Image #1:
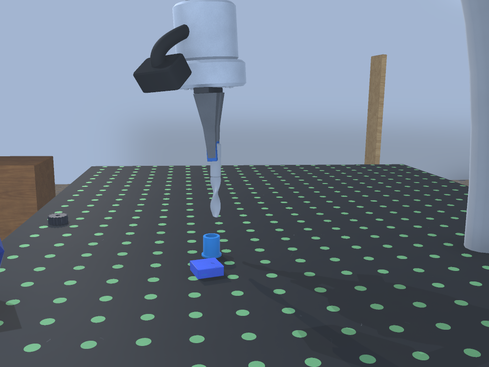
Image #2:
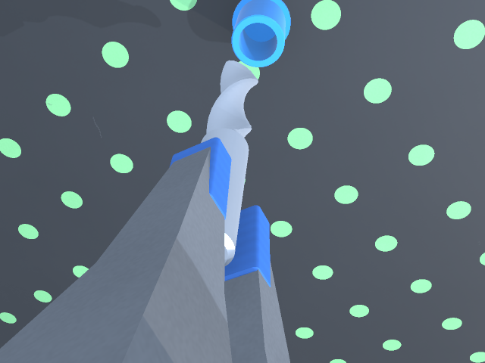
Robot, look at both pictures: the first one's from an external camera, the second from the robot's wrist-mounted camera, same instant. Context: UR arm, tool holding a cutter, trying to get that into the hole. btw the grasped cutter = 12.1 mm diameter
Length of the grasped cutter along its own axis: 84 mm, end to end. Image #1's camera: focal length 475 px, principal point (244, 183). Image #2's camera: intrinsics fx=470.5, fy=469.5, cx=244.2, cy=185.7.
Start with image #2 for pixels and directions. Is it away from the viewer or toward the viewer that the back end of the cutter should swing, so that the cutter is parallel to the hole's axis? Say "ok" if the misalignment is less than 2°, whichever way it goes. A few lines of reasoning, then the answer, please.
Leading end at (241, 72)
30 mm back along its center line: (231, 116)
If it were straight, that would be at (231, 115)
The difference has a component of 0.7 px away from the viewer
At about 3.18 px/mm, that's 0.7 / 3.18 = 0.2 mm
Its back end leans asin(0.2 / 30) = 0° that way
So: ok
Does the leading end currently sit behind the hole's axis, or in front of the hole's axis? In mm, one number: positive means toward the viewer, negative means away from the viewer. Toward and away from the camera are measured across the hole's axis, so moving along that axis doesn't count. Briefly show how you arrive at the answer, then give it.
Image #2: leading end at (241, 72), hole at (257, 42)
Image #1: leading end at (215, 216), hole at (211, 235)
Let g be the gap along the axis, d the offset away from image #2's camera, and s the offset to the right in image #2
s ≈ -3.6 mm
In image #2 it looks 10.5 mm out along the axis: 0.33 g + 0.94 d + 0.03 s = 10.5
In image #1 it looks 22.5 mm out along the axis: 0.95 g + 0.21 d + 0.22 s = 22.5
Solving: g = 23.9 mm, d = 2.9 mm
So: -2.9
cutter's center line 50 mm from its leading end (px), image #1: (215, 173)
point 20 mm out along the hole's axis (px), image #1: (211, 219)
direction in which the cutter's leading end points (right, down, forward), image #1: [-0.01, 0.98, 0.18]
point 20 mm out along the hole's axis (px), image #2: (254, 62)
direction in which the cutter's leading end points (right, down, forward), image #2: [0.08, -0.60, 0.80]
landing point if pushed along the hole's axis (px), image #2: (246, 47)
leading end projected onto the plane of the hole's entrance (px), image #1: (215, 235)
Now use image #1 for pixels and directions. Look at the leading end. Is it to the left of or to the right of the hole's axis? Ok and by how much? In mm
right, 4.5 mm
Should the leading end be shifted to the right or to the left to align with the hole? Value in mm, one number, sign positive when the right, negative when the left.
-4.5
